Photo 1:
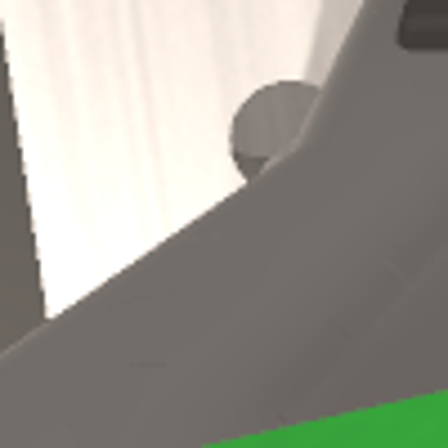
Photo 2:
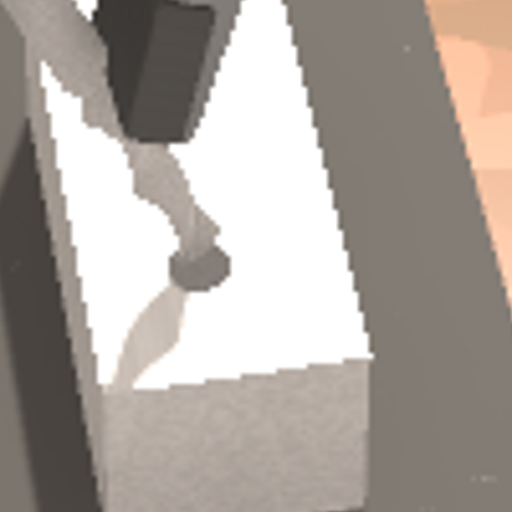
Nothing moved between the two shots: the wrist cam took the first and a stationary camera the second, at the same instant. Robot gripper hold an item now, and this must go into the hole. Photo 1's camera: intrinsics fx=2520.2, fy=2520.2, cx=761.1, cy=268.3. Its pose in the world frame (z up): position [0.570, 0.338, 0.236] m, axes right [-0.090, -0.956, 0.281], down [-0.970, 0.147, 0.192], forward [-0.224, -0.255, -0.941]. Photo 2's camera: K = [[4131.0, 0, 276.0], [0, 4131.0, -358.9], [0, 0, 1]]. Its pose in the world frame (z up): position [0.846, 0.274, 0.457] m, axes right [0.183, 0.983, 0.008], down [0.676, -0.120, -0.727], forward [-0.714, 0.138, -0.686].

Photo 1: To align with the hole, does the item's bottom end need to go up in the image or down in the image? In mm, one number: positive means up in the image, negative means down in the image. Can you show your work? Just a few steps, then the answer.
Leading end at [294, 166], hole at [290, 139]
Gap along the axis ≈ 2.4 mm
Pushed straight in, it lands at [290, 161]
Its miss has a component of 21.7 px down in the image
Scale that way ≈ 14.6 px/mm
Offset = 21.7 / 14.6 = 1.5 mm
Final answer: 1.5

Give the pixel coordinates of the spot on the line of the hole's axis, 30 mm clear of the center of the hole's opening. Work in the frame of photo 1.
[345, 216]

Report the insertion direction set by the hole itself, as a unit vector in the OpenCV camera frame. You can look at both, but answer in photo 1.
[-0.28, -0.19, 0.94]

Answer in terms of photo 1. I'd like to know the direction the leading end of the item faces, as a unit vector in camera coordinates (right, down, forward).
[-0.56, -0.03, 0.83]

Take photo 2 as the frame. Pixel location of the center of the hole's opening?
[199, 265]

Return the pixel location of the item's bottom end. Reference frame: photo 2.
[198, 243]

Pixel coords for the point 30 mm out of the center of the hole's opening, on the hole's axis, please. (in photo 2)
[198, 101]

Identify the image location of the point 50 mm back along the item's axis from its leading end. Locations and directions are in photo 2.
[59, 32]

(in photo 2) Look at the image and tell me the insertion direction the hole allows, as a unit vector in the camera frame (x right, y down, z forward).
[-0.01, 0.73, 0.69]

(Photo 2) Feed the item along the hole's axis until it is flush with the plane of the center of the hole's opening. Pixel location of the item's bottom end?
[198, 255]
